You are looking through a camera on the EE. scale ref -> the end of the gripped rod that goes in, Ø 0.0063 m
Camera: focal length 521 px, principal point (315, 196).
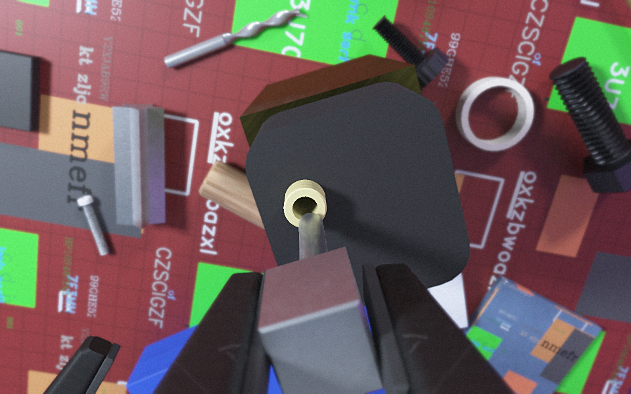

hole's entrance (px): (305, 208)
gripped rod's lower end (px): (310, 224)
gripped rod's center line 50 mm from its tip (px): (319, 316)
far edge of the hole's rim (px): (305, 220)
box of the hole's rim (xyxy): [292, 196, 318, 220]
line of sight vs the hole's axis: 18.3 deg
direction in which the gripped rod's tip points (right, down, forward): [-0.04, -0.26, 0.97]
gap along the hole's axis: 1.9 mm
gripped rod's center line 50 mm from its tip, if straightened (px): (313, 326)
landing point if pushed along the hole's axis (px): (310, 221)

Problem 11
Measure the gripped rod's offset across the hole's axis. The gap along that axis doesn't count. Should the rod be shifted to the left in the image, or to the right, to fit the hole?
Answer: It should be shifted to the left.

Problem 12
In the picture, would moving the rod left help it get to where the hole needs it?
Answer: Yes

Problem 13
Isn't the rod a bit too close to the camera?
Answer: No

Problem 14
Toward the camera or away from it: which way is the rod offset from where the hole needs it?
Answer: Away

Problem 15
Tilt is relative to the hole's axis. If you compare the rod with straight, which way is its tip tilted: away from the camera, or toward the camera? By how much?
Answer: Away from the camera, 2.1 degrees

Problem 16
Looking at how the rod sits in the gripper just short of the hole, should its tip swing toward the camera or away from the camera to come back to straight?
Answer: Its tip should swing 2.1° toward the camera.

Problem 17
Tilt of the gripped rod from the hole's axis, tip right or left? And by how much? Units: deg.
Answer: left, 1.1 deg
